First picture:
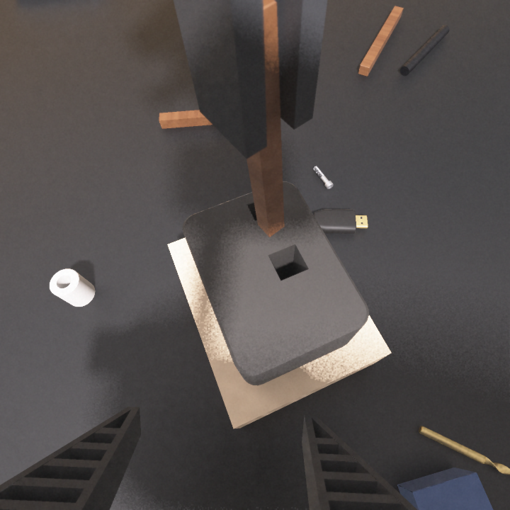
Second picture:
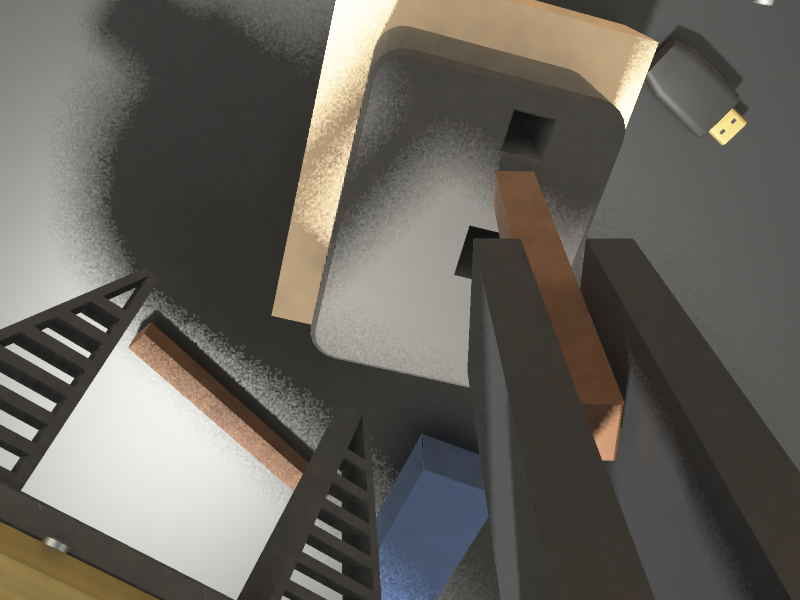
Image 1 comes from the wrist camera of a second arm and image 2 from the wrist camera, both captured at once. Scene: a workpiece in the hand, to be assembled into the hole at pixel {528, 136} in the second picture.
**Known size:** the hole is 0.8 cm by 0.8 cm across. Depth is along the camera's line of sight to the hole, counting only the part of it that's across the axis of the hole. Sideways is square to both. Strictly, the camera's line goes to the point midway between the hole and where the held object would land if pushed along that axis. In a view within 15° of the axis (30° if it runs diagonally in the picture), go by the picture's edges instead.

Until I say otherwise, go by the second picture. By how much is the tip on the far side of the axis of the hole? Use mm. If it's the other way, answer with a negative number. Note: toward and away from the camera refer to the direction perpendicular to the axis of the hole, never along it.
7.4
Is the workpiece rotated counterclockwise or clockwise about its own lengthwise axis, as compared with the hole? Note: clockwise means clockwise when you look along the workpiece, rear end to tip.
Counterclockwise
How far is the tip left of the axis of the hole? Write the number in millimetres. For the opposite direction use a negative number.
6.7
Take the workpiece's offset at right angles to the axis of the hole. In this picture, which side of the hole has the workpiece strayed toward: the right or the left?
It has strayed toward the left.
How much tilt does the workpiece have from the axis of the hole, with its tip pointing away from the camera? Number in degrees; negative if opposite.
1.9
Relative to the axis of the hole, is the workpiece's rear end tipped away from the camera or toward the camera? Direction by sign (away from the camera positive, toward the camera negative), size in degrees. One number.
-1.9
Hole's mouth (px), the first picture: (260, 208)
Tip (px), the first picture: (271, 226)
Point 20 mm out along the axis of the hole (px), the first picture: (258, 176)
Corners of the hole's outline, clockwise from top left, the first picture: (247, 204), (265, 197), (273, 213), (255, 220)
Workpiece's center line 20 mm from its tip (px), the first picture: (267, 195)
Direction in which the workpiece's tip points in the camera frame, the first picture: [0.08, 0.42, 0.90]
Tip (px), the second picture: (513, 189)
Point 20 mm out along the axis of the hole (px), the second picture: (545, 167)
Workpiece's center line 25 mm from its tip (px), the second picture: (527, 236)
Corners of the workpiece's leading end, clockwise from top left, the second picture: (495, 170), (533, 171), (530, 207), (493, 206)
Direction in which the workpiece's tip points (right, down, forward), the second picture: [0.04, -0.43, 0.90]
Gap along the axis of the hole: 2.0 mm
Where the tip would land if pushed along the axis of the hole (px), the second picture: (512, 185)
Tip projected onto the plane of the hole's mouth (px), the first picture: (271, 228)
